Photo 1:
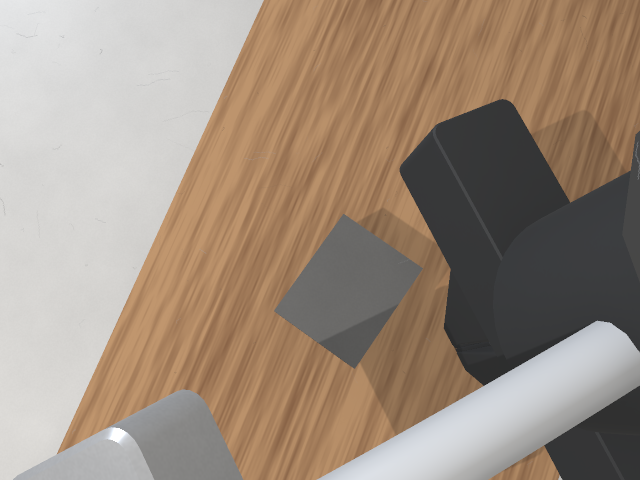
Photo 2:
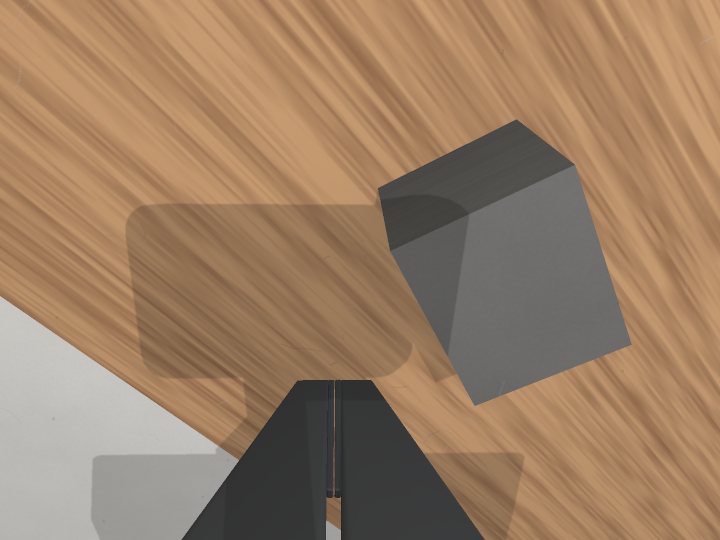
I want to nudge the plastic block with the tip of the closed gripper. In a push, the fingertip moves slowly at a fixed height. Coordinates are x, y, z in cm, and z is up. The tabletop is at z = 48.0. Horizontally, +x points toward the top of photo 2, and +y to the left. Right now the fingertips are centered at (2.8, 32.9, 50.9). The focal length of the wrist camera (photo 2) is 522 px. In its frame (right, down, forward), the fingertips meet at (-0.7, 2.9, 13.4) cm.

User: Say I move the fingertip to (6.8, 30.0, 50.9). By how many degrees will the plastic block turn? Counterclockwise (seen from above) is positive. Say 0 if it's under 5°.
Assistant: -28

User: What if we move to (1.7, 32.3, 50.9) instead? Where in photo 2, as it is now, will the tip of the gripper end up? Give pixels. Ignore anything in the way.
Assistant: (360, 414)

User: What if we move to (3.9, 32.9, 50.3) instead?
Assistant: (333, 333)

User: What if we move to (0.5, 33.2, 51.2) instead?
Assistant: (328, 455)

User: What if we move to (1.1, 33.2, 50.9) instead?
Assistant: (325, 431)
